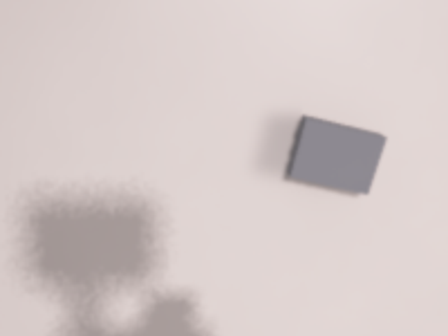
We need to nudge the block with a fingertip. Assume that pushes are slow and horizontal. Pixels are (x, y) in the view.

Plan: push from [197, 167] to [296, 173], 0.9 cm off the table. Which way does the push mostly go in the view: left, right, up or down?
right

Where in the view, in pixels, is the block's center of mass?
[335, 155]

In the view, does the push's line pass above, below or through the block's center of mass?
Below it

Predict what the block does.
It slides, and turns counterclockwise by about 15° (seen from above).
